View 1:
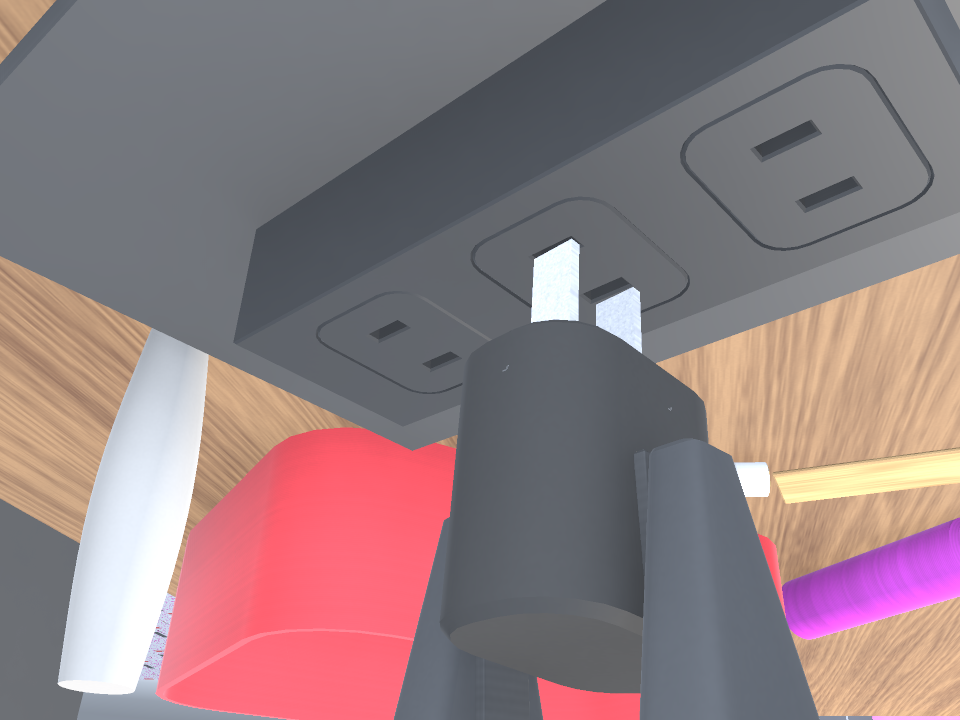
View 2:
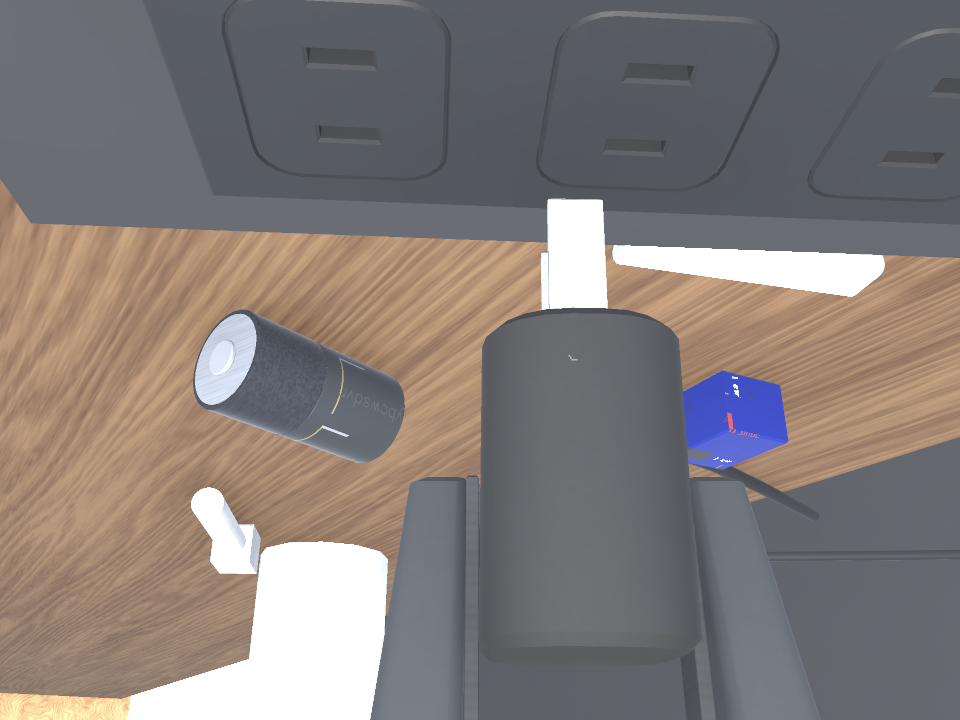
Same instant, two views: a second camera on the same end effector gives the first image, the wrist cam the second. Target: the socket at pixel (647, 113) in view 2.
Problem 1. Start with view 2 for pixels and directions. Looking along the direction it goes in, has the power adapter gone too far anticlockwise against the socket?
Yes
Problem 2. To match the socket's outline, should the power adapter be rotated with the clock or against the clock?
with
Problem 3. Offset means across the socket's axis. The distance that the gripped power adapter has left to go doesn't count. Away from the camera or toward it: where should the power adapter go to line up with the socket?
Toward it
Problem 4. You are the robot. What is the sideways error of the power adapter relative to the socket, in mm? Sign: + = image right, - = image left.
-10.1 mm
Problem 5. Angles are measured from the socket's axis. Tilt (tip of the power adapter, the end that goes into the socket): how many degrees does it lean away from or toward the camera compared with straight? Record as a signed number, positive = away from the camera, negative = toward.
-3°
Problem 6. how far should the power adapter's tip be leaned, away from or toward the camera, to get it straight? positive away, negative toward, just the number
+3°
